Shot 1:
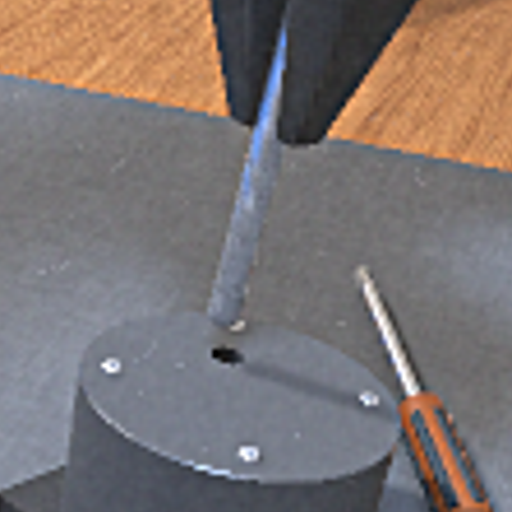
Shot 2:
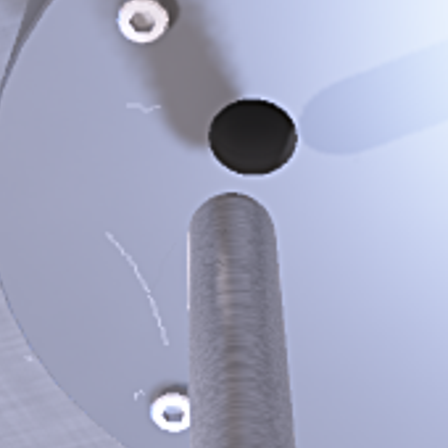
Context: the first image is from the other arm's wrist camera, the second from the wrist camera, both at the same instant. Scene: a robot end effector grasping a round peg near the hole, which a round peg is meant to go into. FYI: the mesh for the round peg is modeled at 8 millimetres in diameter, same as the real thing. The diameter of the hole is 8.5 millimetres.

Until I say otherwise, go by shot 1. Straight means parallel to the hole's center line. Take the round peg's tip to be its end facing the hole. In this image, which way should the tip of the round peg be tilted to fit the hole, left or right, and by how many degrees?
Right, 3 degrees
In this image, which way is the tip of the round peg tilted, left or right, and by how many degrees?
Left, 3 degrees
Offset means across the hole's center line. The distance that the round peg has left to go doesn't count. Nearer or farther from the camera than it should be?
nearer
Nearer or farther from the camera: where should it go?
farther
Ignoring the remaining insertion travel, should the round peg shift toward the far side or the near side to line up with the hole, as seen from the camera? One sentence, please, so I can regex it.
It should shift toward the far side.
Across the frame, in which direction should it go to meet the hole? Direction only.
right
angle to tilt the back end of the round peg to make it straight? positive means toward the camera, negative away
-3°
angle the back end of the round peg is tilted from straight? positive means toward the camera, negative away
+3°
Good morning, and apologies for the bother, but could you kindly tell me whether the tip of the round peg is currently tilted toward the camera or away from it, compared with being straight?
Away
